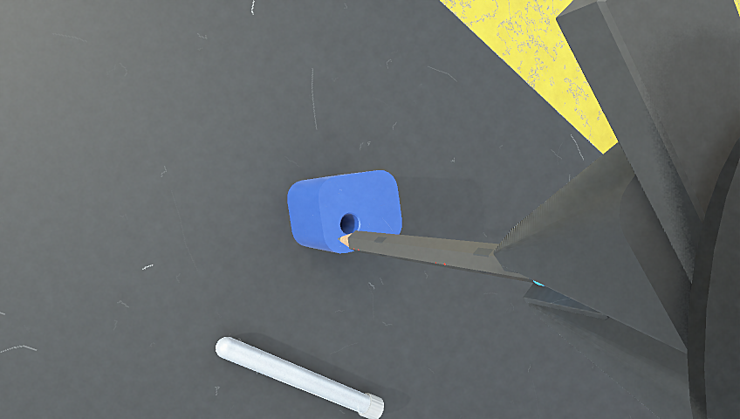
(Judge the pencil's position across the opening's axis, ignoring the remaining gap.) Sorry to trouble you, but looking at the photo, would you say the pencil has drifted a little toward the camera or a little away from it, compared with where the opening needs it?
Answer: toward
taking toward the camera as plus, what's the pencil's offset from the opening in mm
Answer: +10.6 mm
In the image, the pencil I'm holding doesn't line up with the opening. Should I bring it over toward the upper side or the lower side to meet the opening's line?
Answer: upper
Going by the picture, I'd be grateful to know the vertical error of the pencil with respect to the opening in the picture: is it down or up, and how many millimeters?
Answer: Down, 7.2 mm
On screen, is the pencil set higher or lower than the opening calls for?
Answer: lower
